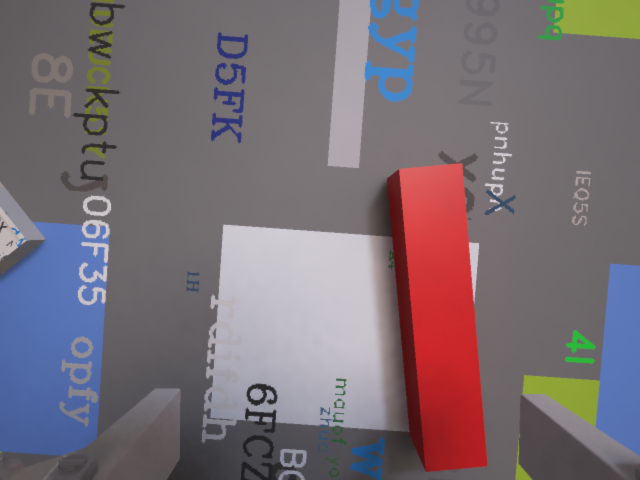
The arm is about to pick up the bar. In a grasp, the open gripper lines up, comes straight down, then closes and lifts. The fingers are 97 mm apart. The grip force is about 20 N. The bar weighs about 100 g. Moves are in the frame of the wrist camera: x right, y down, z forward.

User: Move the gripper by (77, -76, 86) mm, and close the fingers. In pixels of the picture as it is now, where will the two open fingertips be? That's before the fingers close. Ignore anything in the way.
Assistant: (395, 192) and (590, 196)

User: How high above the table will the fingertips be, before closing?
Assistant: 5 mm

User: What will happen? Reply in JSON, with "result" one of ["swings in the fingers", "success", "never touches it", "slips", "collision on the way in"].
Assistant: {"result": "collision on the way in"}

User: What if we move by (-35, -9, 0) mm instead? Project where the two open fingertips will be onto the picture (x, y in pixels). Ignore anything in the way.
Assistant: (56, 393) and (396, 398)

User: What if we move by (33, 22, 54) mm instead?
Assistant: (302, 417) and (534, 421)
